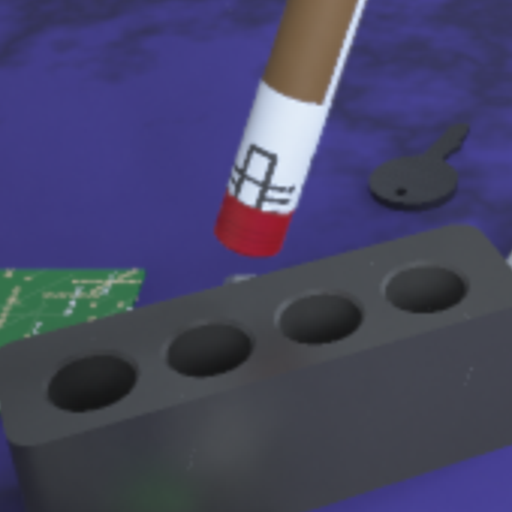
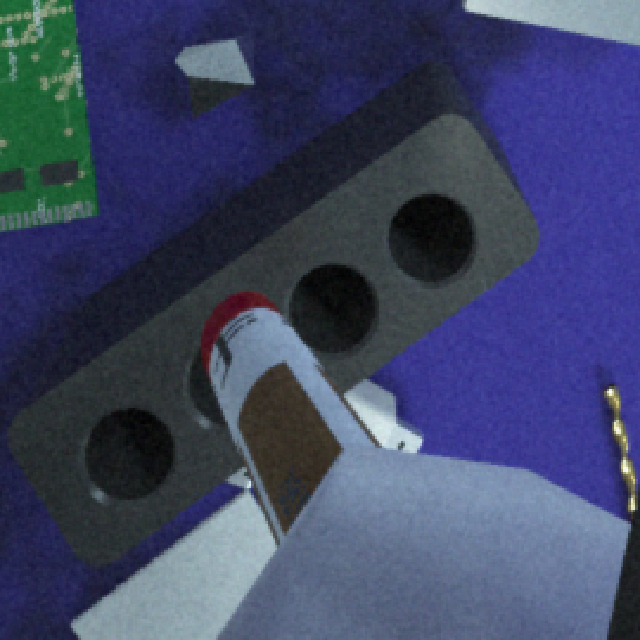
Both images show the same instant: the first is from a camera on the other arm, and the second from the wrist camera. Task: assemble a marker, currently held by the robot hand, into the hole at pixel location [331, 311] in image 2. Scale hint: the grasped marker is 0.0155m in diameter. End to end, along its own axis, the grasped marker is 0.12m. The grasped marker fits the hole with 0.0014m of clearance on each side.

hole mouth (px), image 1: (319, 315)
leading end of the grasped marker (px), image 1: (246, 242)
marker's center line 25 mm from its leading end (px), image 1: (279, 142)
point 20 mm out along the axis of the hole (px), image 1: (312, 241)
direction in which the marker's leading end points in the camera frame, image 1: [-0.33, 0.88, 0.33]
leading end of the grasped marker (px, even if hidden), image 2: (241, 336)
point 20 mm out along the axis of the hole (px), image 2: (328, 376)
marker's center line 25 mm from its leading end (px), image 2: (270, 387)
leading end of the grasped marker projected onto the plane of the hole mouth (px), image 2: (252, 291)
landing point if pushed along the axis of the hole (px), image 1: (253, 296)

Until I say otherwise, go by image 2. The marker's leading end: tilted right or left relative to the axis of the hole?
left

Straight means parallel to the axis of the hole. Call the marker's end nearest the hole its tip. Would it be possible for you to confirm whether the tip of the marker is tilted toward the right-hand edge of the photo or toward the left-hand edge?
It is tilted toward the left-hand edge.

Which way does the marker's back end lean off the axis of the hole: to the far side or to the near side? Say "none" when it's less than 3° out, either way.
near side

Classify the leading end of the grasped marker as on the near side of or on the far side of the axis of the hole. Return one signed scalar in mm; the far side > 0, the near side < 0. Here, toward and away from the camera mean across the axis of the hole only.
-1.9

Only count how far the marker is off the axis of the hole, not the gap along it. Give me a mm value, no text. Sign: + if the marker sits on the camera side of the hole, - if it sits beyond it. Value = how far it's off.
1.9
